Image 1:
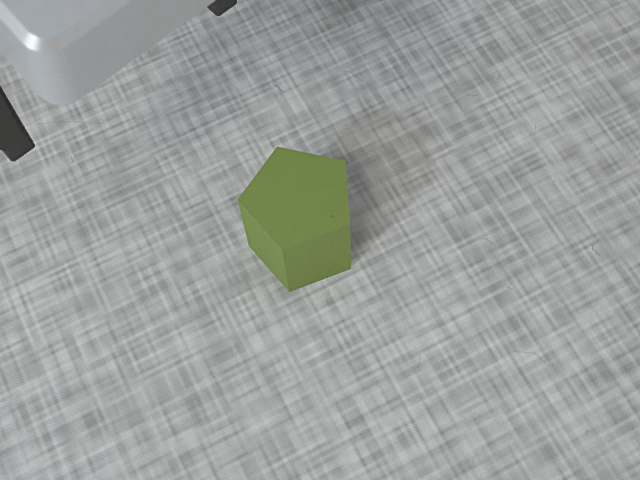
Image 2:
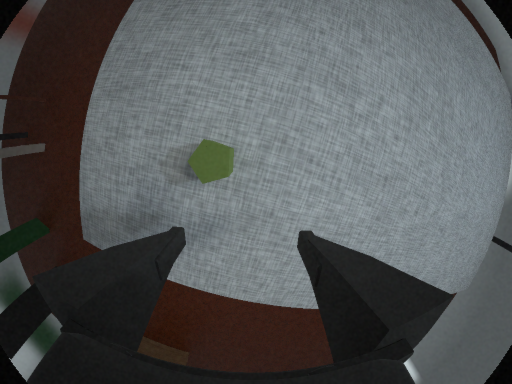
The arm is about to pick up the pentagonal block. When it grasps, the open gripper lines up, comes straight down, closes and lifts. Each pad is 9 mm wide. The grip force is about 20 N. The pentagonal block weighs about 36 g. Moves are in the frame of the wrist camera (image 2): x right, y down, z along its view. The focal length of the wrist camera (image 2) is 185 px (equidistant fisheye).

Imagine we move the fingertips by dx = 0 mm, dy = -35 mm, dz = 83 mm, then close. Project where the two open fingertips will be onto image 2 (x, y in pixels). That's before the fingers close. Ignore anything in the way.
(215, 181) and (279, 183)

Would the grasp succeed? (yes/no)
no
